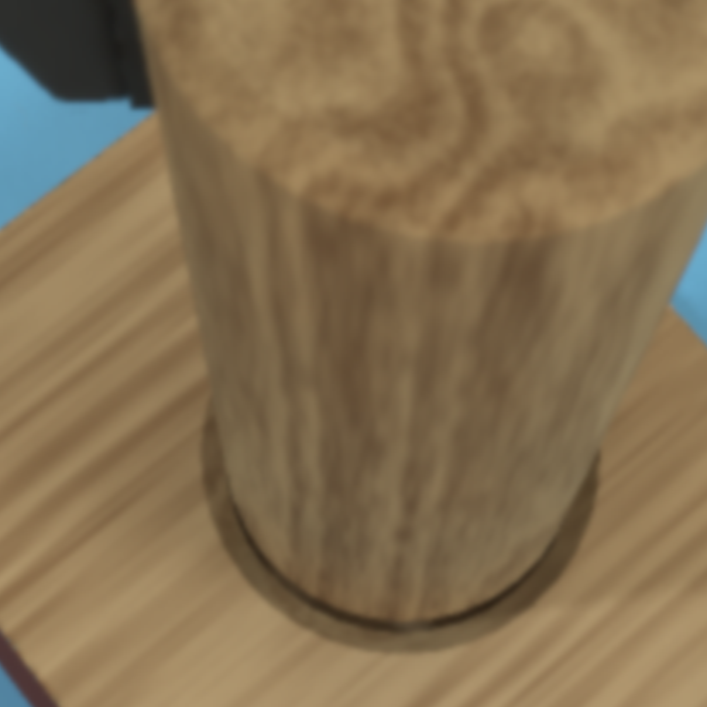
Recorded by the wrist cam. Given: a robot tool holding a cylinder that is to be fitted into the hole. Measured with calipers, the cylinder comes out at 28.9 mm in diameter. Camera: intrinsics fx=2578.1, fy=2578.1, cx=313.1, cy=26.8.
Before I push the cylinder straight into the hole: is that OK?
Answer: Yes. It's lined up and straight, so slide it straight in.
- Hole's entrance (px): (400, 451)
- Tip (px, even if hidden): (401, 445)
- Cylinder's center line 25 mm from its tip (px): (410, 376)
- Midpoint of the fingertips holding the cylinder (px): (446, 50)
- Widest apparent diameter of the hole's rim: 351 px
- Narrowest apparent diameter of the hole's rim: 344 px
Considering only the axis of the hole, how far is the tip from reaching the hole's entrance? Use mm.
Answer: Can't tell exactly when looking along the axis: probably 0 to 6 mm. A look from the side would settle it.
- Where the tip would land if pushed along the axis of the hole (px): (400, 451)
